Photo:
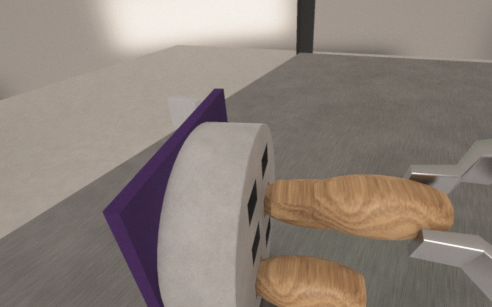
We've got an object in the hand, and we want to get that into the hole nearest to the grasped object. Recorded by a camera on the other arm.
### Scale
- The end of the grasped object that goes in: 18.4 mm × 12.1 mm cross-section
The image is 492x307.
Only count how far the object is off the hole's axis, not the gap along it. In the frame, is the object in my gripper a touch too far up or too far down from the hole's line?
up

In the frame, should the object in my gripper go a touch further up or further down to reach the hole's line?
down

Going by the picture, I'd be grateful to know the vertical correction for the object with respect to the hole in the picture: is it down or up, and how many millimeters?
Down, 3.0 mm

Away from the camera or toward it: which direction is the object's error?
Away from the camera.
